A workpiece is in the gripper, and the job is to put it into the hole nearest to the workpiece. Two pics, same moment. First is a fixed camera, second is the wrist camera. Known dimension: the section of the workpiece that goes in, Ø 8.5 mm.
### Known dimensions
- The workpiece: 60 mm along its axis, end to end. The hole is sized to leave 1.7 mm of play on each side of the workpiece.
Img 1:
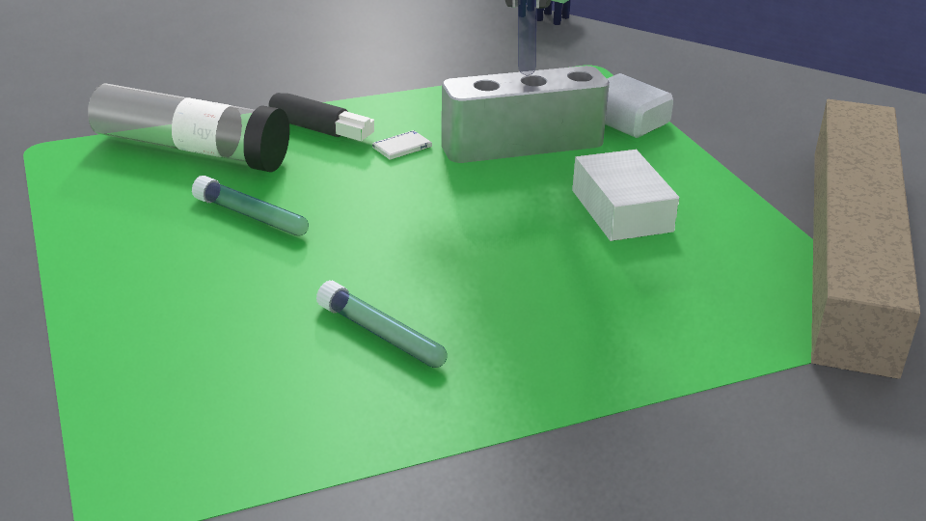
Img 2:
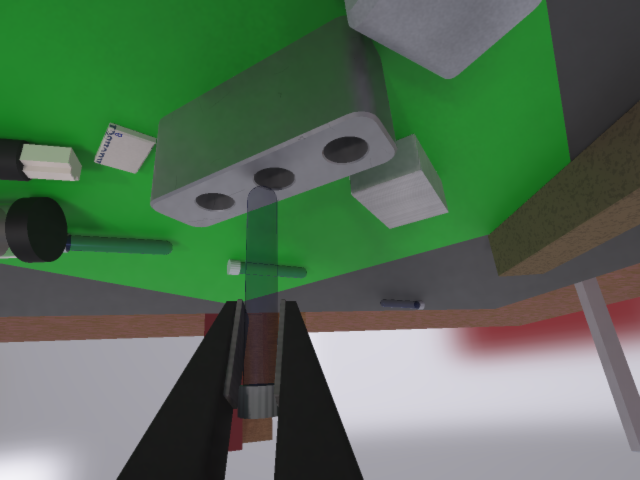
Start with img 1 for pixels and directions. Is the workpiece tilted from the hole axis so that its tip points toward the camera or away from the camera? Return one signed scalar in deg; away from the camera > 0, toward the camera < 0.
4
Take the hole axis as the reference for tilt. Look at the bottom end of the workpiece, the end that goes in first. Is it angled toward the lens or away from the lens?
away
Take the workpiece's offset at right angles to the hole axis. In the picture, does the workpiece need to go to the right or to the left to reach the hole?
It needs to go to the right.
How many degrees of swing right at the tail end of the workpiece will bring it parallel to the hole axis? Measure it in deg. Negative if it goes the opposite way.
3
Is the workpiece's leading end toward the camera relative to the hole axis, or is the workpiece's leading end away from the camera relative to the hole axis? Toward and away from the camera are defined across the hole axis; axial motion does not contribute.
away
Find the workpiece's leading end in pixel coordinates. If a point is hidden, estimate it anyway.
(527, 74)
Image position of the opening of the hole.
(533, 80)
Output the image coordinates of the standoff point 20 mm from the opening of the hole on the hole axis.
(536, 40)
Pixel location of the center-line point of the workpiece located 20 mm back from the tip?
(527, 35)
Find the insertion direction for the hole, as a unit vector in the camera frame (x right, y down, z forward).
[-0.02, 0.84, 0.55]
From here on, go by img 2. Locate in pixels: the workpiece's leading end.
(262, 187)
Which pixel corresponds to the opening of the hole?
(274, 179)
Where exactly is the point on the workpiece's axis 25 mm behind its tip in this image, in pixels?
(261, 272)
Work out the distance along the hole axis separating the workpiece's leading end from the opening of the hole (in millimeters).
2.6
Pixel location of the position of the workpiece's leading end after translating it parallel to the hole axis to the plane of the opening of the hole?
(262, 179)
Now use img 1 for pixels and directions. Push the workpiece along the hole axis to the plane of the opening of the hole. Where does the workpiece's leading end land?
(526, 79)
